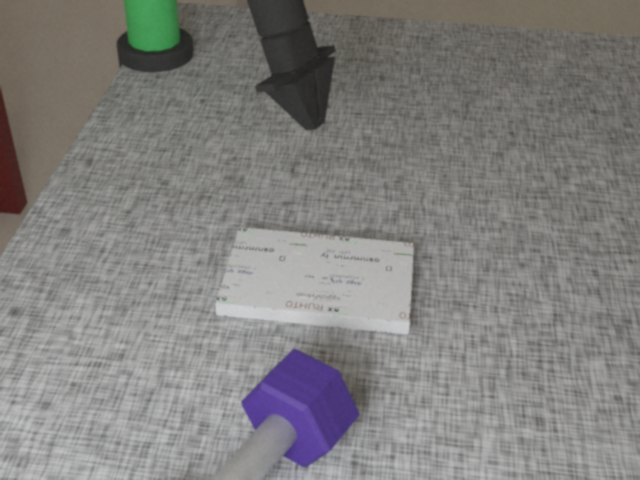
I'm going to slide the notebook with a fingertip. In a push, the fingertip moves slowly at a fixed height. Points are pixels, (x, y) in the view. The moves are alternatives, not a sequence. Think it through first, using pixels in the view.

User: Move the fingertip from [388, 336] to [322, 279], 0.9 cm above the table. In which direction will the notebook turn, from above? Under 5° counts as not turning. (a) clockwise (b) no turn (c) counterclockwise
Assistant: Center of mass: [319, 277]
Looking along the push, its line passes 0.1 cm left of the center of mass.
The fingertip meets that side 45° from head-on, so it slides along it, and the force ends up right of the center of mass.
That turns it counterclockwise.
Answer: c

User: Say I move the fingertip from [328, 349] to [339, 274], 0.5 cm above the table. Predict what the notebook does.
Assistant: Center of mass: [319, 277]
Looking along the push, its line passes 1.7 cm right of the center of mass.
Pushing on the right turns it counterclockwise.
Answer: It slides, and turns counterclockwise by about 25° (seen from above).

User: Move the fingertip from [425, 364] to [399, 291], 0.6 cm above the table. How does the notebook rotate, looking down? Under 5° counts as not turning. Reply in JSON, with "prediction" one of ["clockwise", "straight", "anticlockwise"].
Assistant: Center of mass: [319, 277]
Looking along the push, its line passes 6.3 cm right of the center of mass.
Pushing on the right turns it counterclockwise.
Answer: {"prediction": "anticlockwise"}

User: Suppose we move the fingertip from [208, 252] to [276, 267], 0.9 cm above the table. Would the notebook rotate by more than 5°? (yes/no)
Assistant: Center of mass: [319, 277]
Looking along the push, its line passes 0.1 cm right of the center of mass.
That leaves almost no lever to turn it.
Answer: no

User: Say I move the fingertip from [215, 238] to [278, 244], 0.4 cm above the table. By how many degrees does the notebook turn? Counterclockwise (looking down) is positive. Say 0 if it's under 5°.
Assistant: Center of mass: [319, 277]
Looking along the push, its line passes 4.1 cm left of the center of mass.
Pushing on the left turns it clockwise.
Answer: -15

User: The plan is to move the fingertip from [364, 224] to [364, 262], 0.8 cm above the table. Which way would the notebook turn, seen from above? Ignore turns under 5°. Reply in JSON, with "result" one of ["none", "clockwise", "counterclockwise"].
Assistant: Center of mass: [319, 277]
Looking along the push, its line passes 3.8 cm left of the center of mass.
Pushing on the left turns it clockwise.
Answer: {"result": "clockwise"}
